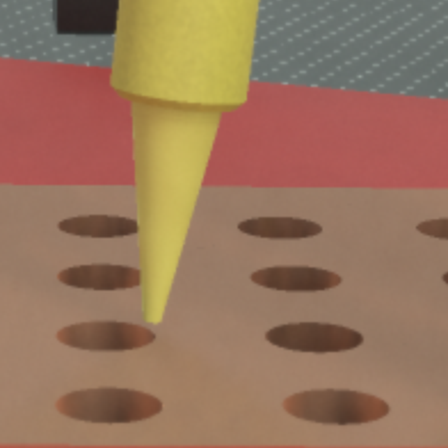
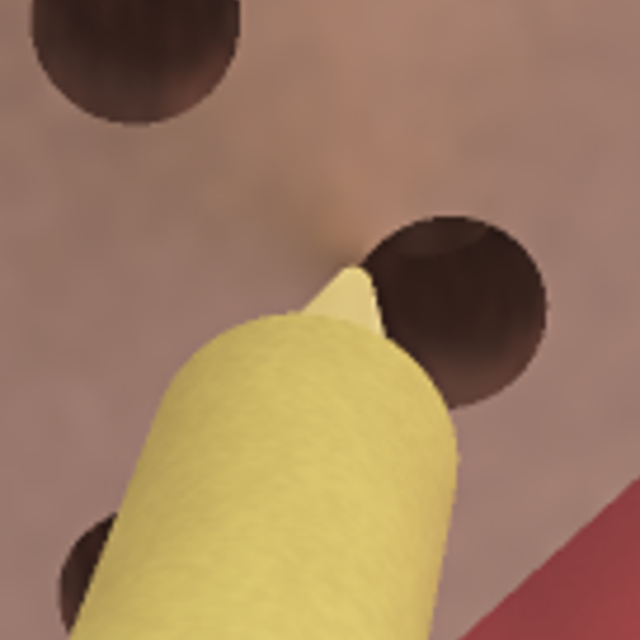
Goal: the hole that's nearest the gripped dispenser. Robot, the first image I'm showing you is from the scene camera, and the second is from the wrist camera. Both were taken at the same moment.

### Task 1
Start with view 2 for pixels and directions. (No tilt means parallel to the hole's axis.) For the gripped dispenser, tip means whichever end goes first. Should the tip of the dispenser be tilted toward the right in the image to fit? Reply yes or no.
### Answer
no
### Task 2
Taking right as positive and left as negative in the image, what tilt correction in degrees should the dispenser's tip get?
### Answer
-7°
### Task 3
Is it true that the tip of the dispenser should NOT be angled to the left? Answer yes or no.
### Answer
no
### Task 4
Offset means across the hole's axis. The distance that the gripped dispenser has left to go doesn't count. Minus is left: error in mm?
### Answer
-4.7 mm
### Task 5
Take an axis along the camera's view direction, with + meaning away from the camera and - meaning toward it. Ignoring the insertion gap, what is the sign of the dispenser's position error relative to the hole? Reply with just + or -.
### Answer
-
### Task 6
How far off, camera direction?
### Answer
2.7 mm too close to the camera.
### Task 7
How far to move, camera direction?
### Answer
2.7 mm away from the camera.
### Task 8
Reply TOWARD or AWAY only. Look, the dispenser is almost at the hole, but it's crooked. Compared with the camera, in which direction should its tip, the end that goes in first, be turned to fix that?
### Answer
TOWARD
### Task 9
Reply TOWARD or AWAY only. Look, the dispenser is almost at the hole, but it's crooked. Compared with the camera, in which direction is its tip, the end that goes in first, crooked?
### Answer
AWAY
